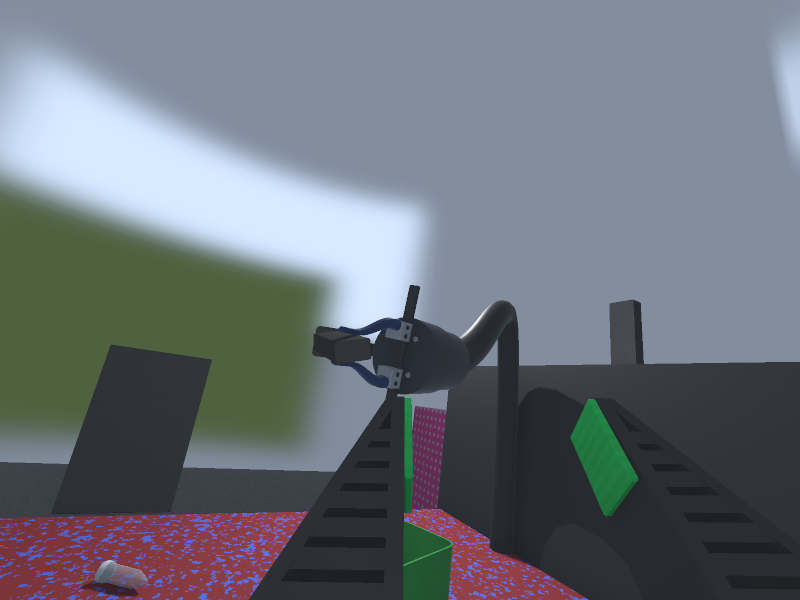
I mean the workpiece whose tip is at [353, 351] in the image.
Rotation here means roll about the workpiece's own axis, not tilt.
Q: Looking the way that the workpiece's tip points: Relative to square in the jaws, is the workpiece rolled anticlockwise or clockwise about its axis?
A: Clockwise
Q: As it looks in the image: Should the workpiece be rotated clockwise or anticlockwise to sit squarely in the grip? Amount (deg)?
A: Clockwise, 18°
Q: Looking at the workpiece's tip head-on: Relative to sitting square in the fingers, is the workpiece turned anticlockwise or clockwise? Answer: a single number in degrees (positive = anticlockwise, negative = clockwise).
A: 18
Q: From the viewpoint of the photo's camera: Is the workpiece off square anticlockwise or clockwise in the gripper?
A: Anticlockwise
